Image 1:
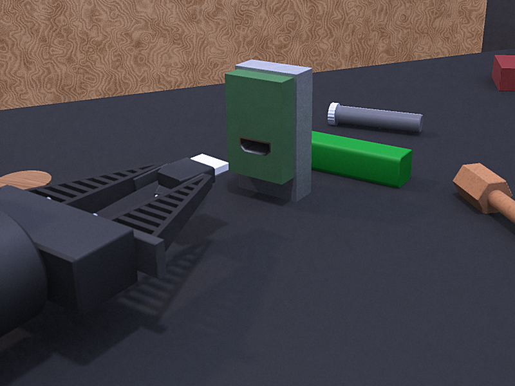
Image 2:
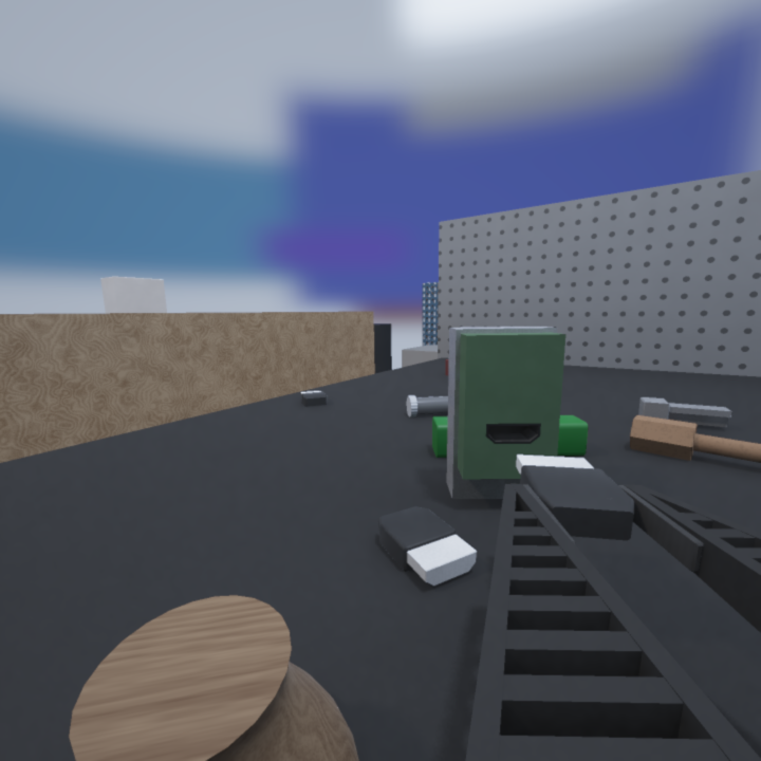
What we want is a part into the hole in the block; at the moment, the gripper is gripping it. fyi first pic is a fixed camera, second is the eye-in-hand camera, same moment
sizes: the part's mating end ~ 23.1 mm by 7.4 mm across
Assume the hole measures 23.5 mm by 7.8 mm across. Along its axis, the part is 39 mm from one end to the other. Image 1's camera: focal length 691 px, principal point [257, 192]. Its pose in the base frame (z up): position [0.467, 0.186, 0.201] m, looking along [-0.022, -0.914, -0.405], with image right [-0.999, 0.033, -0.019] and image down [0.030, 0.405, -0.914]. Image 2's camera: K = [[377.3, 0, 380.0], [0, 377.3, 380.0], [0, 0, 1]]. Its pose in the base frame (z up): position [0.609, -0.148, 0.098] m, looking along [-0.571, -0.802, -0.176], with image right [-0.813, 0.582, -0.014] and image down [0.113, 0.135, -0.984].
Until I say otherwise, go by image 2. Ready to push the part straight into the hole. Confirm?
Not yet. Tilt the part's rear end 7.3 degrees right, pivoting on its tip. Shift the part 0.7 mm right and 1.4 mm down in the image. Then push it straight in.
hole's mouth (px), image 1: [254, 146]
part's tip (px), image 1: [215, 163]
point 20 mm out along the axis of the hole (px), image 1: [237, 155]
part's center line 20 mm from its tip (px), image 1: [192, 173]
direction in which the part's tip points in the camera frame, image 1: [0.67, -0.31, 0.67]
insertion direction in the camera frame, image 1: [0.57, -0.34, 0.75]
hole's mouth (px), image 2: [513, 433]
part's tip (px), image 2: [548, 466]
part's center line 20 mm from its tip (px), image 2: [567, 491]
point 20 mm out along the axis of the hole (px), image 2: [528, 448]
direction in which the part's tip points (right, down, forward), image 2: [0.14, -0.17, 0.97]
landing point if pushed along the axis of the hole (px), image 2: [511, 430]
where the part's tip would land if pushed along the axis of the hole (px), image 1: [253, 144]
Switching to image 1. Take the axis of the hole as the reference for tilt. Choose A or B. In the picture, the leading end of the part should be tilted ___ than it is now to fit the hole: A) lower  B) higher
B
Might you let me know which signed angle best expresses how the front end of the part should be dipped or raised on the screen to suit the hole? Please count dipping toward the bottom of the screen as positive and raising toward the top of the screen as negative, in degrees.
-3.9°
